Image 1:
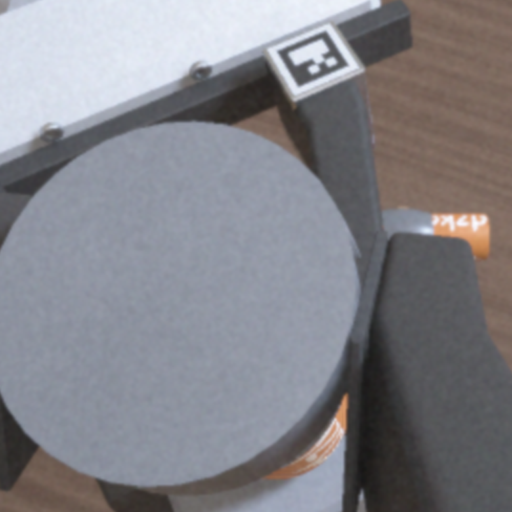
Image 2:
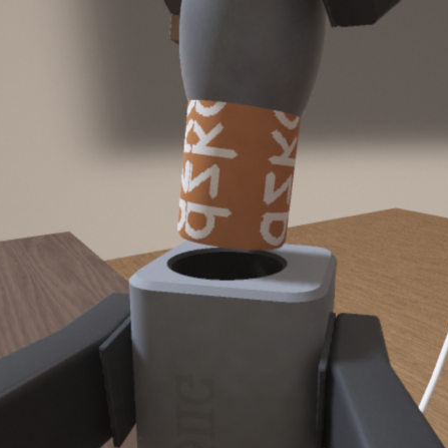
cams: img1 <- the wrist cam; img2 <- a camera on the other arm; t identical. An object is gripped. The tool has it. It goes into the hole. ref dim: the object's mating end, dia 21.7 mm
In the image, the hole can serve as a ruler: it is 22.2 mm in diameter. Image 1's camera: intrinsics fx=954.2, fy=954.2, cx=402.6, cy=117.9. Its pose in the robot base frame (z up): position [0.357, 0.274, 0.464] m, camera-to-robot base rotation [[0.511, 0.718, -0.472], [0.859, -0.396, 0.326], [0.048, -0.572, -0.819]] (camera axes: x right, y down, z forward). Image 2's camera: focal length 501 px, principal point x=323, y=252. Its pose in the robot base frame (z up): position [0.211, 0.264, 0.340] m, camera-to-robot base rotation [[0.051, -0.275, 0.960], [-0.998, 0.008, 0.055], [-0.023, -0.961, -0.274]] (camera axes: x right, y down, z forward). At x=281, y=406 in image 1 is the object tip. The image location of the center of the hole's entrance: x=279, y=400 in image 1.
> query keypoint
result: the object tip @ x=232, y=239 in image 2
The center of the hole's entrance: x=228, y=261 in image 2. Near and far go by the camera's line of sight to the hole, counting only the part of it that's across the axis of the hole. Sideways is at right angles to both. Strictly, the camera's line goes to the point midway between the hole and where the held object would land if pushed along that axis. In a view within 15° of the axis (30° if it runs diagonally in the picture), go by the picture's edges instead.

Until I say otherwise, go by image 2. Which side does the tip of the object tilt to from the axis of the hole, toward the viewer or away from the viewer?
toward

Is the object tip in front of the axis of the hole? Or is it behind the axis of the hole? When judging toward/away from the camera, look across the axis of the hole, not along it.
behind

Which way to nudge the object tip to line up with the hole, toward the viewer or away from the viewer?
toward

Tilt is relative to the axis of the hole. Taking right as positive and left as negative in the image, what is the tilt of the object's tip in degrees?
-5°

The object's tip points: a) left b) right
a

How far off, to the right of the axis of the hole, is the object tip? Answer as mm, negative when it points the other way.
0.7
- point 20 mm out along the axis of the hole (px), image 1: x=263, y=362
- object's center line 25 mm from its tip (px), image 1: x=255, y=378
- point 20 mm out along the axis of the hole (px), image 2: x=228, y=161
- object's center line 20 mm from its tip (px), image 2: x=242, y=140
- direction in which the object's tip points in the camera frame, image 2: [-0.13, 0.98, 0.17]
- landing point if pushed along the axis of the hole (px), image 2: x=232, y=259
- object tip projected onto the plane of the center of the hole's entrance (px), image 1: x=284, y=413
